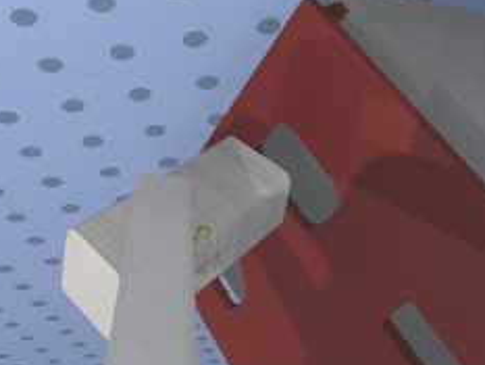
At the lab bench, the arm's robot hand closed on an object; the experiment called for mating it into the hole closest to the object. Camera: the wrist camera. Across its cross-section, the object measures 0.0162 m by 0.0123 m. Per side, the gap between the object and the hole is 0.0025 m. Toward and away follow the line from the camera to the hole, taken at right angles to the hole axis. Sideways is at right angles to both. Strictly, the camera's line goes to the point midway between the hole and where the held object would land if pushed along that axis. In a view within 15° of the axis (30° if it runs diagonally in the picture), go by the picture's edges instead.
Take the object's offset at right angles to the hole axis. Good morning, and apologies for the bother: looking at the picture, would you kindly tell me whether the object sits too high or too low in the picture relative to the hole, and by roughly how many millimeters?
Too high, by 4 mm

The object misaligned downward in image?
No

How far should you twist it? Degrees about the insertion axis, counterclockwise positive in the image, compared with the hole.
-24.2

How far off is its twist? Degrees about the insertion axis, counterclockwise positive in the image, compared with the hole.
+24.2

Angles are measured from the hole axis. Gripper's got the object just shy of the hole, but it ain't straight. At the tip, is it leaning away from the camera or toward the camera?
Away

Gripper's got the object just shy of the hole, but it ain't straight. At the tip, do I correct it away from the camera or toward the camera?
Toward

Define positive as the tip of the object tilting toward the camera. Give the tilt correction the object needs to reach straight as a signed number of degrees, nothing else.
6.9

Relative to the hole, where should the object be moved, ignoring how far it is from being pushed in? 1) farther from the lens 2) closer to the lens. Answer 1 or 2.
1

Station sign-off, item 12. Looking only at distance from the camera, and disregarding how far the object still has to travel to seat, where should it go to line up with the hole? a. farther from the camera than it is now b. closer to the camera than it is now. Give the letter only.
a
